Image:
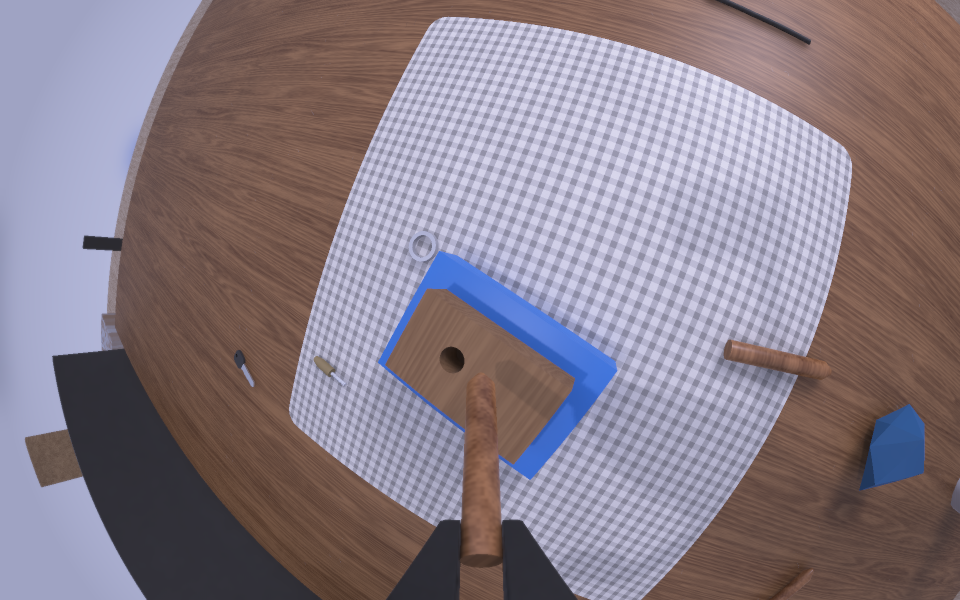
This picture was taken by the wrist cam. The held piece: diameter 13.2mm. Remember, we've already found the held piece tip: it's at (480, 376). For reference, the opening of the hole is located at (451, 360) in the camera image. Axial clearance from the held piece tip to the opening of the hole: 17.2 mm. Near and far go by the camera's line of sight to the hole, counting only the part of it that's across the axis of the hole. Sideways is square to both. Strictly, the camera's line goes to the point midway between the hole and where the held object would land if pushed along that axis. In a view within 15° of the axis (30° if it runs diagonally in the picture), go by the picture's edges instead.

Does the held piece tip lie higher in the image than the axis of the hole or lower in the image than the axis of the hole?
lower

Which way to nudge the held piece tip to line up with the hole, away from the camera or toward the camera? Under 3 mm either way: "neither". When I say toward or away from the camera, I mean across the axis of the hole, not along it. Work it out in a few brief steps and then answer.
Tip at (480, 376), hole at (451, 360)
Gap along the axis ≈ 17.2 mm
Pushed straight in, it lands at (491, 369)
Its miss has a component of 30.5 px toward the camera
Scale that way ≈ 1.72 px/mm
Offset = 30.5 / 1.72 = 17.7 mm
=> away

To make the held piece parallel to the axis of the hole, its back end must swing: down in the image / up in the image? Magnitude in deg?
up, 32 degrees

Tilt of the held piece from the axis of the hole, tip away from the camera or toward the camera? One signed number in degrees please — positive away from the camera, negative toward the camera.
+2

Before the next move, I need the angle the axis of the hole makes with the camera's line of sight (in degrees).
26 degrees

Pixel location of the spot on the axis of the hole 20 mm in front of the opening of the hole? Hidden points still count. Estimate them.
(435, 367)
